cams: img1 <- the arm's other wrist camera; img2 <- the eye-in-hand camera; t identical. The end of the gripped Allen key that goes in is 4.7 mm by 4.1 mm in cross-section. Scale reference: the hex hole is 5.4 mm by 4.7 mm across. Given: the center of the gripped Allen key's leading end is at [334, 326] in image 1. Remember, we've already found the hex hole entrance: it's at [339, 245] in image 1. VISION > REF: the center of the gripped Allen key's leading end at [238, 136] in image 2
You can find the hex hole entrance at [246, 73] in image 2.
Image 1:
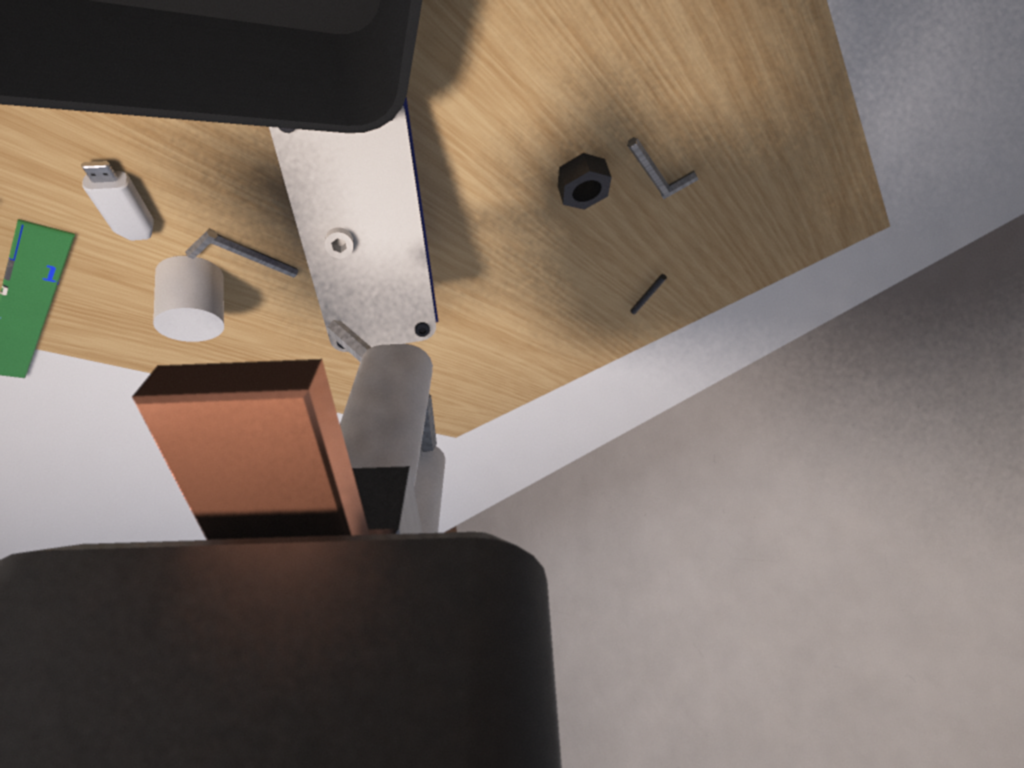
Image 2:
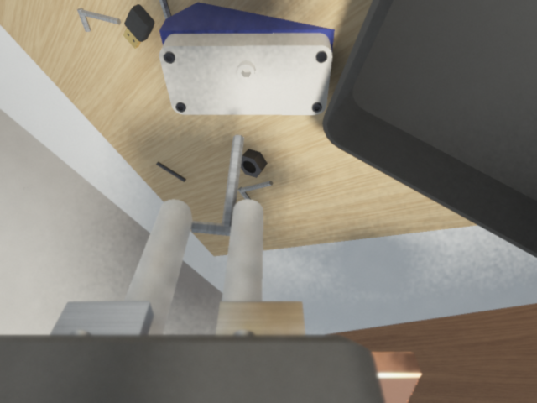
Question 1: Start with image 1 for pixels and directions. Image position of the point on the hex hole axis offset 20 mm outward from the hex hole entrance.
[337, 272]
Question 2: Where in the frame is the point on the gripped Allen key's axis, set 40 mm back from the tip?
[422, 405]
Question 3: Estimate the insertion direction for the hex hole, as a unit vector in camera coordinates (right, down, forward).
[-0.19, -0.60, 0.77]
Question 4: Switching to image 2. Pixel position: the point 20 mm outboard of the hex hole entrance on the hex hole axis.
[243, 93]
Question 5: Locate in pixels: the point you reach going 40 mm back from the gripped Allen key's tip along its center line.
[226, 230]
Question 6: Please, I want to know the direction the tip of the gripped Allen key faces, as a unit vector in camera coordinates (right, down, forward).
[0.10, -0.97, 0.21]
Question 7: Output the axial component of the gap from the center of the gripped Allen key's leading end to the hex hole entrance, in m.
0.0539 m
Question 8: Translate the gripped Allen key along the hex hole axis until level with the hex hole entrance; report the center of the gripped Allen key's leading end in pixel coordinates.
[247, 72]
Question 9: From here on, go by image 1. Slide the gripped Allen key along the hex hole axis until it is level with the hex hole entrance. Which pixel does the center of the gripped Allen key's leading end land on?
[338, 243]
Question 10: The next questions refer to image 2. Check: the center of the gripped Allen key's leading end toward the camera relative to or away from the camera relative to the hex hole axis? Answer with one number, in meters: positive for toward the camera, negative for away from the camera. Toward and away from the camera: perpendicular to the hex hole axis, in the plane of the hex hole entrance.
0.0003
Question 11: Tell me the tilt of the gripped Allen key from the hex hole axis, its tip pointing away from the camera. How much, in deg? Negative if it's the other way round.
-30
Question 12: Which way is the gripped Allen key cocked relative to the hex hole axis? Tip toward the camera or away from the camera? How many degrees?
toward, 30°
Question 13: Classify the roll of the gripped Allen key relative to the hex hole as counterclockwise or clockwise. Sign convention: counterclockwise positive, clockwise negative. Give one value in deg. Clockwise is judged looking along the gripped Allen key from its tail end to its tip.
-1
